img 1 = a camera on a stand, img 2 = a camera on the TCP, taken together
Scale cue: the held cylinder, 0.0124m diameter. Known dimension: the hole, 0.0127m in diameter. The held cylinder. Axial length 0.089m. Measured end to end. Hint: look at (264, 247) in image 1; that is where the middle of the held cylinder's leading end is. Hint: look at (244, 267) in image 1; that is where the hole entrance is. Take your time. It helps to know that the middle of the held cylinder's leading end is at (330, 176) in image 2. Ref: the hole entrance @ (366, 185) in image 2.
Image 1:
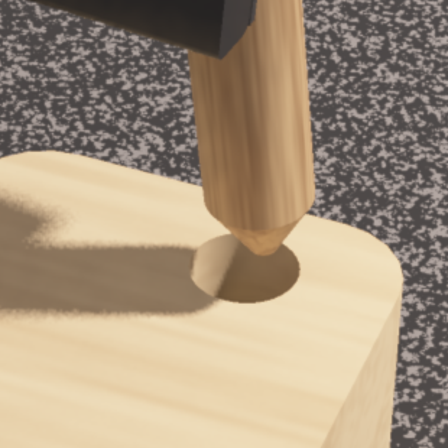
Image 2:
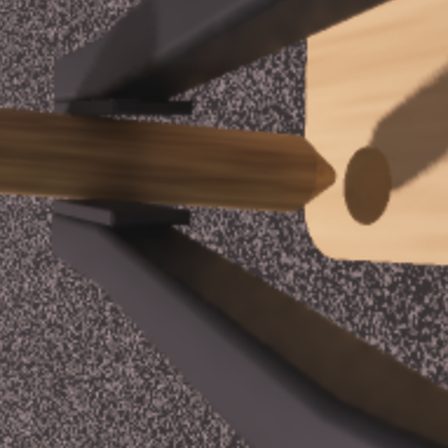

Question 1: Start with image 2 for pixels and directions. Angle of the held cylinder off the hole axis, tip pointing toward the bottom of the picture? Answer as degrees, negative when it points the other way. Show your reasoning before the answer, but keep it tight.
Tip at (330, 176)
50 mm back along its center line: (50, 154)
If it were straight, that would be at (38, 167)
The difference has a component of 12.6 px toward the top of the picture
At about 6.79 px/mm, that's 12.6 / 6.79 = 1.9 mm
Its back end leans asin(1.9 / 50) = 2° that way, so its tip points toward the bottom of the picture
Answer: +2

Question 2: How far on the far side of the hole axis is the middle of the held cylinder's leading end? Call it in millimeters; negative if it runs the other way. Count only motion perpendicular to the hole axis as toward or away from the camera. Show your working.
Image 2: tip at (330, 176), hole at (366, 185)
Image 1: tip at (264, 247), hole at (244, 267)
Let g be the gap along the axis, d the offset away from image 2's camera, and s the offset downward in image 2
s ≈ -1.2 mm
In image 2 it looks 5.6 mm out along the axis: 0.82 g + 0.57 d = 5.6
In image 1 it looks 2.1 mm across the axis (right is positive): 0.92 d + 0.38 s = 2.1
Solving: g = 4.9 mm, d = 2.8 mm
Answer: +2.8
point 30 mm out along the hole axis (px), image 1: (249, 50)
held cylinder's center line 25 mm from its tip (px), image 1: (247, 63)
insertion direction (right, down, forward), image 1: [-0.11, 0.71, 0.70]
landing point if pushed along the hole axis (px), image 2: (356, 177)
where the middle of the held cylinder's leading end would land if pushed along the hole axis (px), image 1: (263, 280)

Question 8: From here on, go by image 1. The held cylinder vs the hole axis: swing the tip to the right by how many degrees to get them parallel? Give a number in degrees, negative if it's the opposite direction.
-5

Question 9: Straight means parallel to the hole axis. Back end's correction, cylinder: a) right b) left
a
